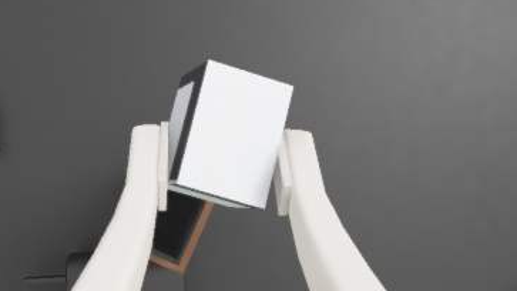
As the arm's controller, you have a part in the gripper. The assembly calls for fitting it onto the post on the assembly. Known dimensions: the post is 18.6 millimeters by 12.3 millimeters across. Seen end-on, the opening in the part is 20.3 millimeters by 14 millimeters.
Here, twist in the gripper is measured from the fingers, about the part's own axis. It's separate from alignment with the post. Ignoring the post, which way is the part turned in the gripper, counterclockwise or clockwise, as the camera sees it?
It's turned clockwise in the gripper.

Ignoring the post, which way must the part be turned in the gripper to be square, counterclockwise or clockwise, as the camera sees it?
It must be turned counterclockwise in the gripper.

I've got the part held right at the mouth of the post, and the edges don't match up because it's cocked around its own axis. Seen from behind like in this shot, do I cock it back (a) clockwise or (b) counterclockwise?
a

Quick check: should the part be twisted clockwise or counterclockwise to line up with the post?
clockwise

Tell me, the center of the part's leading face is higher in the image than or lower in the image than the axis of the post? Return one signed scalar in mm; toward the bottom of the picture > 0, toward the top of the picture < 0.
-15

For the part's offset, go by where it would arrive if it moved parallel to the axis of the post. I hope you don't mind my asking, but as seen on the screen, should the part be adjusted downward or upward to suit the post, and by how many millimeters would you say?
Downward, 15 mm

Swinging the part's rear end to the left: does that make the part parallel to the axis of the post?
yes

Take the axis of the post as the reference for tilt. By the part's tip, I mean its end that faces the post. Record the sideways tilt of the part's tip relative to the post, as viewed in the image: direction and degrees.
Left, 13°

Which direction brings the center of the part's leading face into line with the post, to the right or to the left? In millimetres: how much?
left, 7 mm

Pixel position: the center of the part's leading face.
[204, 141]

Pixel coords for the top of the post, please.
[169, 213]

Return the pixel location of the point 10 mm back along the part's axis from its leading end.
[220, 137]

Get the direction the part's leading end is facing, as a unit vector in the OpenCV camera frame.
[-0.16, 0.13, 0.98]

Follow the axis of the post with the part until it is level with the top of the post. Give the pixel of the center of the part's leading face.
[202, 143]

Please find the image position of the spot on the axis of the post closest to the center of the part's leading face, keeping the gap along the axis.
[170, 214]
